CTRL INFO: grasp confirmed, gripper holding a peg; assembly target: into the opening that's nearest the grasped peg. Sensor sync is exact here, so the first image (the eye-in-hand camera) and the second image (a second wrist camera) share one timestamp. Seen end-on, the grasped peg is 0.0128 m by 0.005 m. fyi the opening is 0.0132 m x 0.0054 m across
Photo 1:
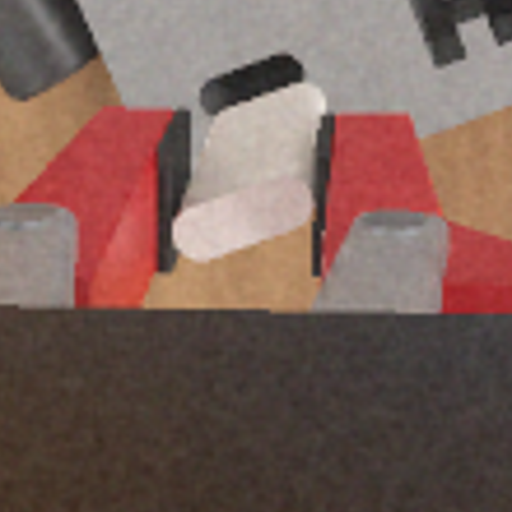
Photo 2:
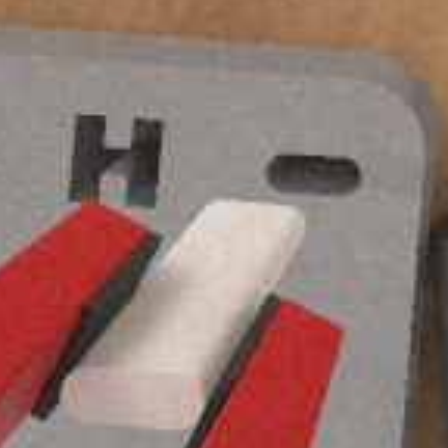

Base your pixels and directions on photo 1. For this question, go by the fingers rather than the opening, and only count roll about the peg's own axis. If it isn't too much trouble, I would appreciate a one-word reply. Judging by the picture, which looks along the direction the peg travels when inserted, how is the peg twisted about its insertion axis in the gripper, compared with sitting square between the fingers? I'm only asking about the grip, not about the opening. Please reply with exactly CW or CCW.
CCW
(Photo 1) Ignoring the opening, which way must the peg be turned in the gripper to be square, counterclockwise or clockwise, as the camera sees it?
It must be turned clockwise in the gripper.
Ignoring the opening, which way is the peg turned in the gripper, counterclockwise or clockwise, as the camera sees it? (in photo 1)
It's turned counterclockwise in the gripper.
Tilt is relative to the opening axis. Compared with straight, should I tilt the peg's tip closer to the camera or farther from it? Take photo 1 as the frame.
Closer to the camera.
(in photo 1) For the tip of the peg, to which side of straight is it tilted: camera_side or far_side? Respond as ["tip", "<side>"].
["tip", "far_side"]
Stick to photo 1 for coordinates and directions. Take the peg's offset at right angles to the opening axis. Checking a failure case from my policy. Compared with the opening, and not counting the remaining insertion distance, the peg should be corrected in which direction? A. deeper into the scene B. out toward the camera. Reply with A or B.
A
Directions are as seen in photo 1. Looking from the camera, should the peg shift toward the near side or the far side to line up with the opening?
Far side
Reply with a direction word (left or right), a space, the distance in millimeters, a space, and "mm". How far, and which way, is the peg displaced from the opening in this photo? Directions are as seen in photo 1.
right 2.8 mm
